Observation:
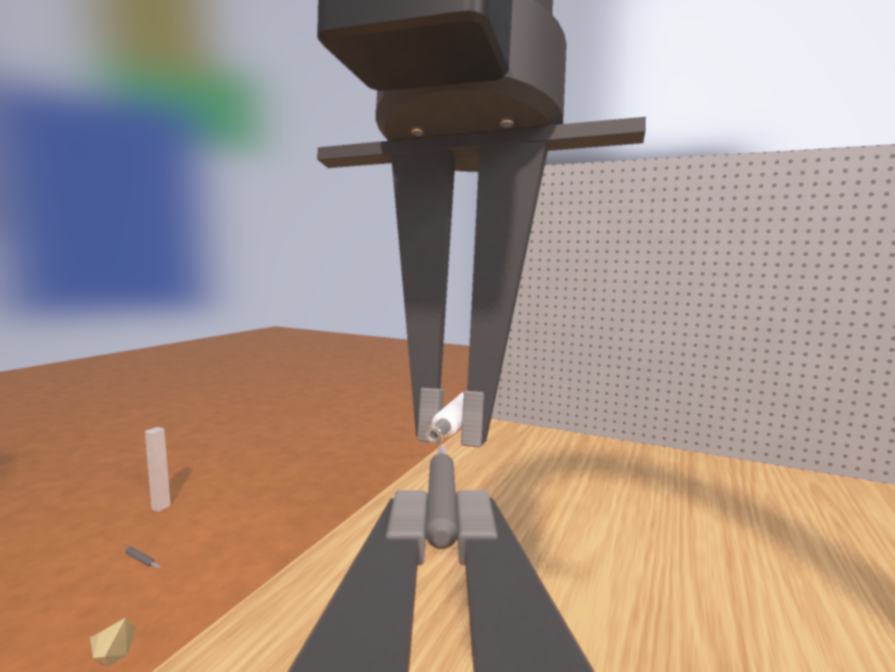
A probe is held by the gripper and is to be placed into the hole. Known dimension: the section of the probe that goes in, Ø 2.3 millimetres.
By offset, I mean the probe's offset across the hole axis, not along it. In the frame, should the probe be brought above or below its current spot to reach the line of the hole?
Below
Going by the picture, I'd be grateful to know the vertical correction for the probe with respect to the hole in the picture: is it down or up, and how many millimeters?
Down, 1.0 mm
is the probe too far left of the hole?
no
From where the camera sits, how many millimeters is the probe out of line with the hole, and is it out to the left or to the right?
6.4 mm, to the right
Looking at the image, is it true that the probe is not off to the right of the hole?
No
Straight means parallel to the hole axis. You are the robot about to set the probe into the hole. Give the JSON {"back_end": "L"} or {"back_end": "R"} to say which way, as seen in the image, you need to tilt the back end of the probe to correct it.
{"back_end": "L"}
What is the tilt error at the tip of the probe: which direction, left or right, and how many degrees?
Left, 18°
